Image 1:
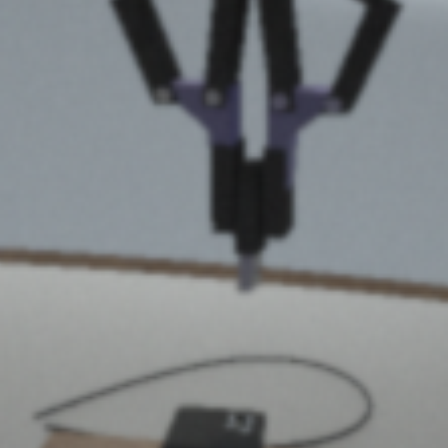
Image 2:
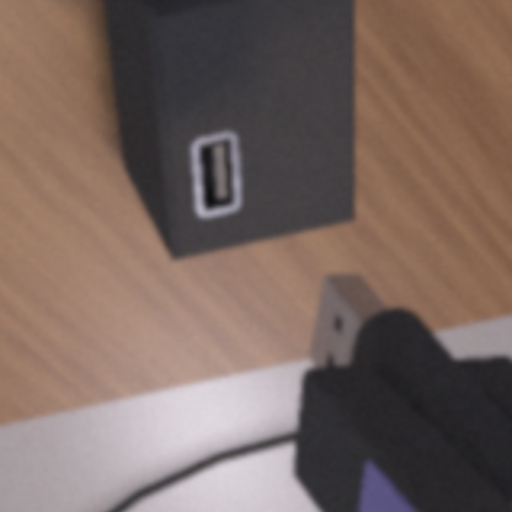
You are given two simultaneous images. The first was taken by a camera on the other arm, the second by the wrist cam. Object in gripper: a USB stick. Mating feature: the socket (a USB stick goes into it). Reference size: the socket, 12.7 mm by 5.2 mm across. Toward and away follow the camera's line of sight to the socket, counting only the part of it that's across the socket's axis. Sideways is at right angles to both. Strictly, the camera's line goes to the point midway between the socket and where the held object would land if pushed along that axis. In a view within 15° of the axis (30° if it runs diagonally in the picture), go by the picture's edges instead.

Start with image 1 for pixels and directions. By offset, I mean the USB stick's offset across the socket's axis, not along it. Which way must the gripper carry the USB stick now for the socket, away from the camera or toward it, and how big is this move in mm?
Away from the camera, 6.5 mm.
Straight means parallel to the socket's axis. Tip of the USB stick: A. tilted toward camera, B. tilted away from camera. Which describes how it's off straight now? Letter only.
B
